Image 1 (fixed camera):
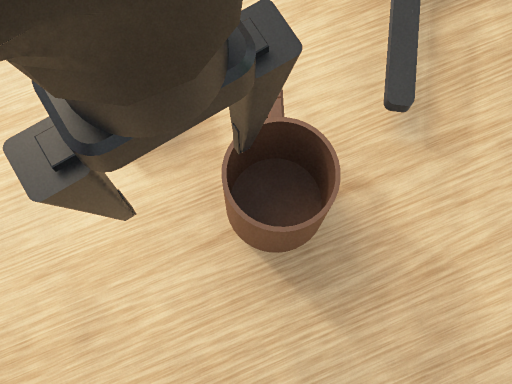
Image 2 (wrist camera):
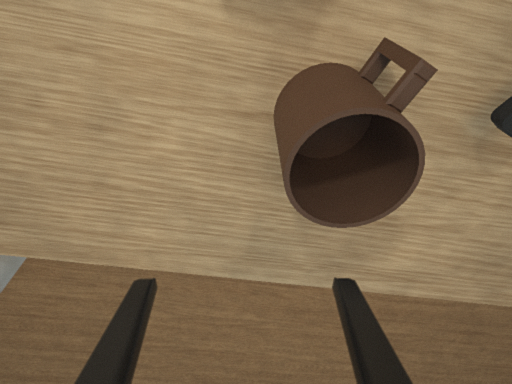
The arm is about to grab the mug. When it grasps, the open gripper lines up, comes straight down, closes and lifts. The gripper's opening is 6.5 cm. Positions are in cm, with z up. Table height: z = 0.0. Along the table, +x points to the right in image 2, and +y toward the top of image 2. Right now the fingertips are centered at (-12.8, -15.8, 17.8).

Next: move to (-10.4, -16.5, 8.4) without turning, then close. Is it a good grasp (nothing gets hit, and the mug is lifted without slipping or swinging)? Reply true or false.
true
